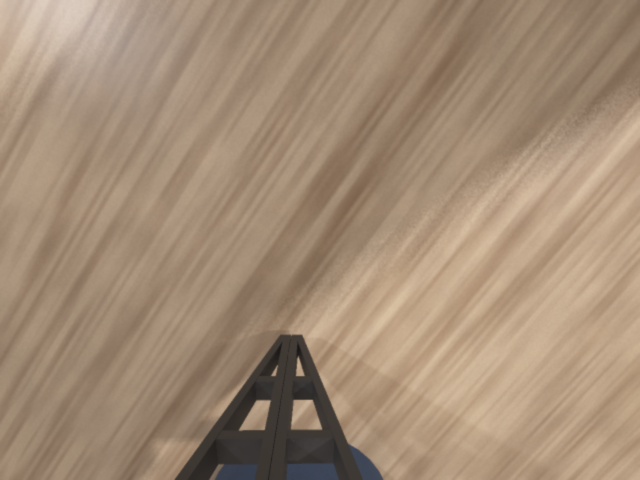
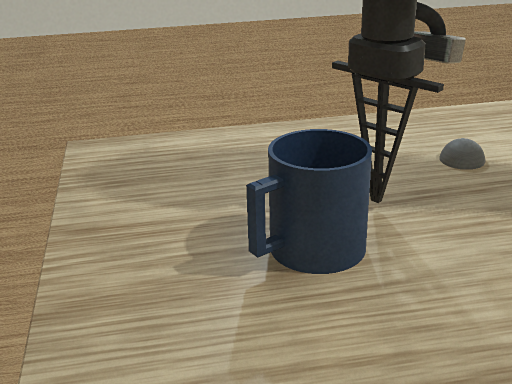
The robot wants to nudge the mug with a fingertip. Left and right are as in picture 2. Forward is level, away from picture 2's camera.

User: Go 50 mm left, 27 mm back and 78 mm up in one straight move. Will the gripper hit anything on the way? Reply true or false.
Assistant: true
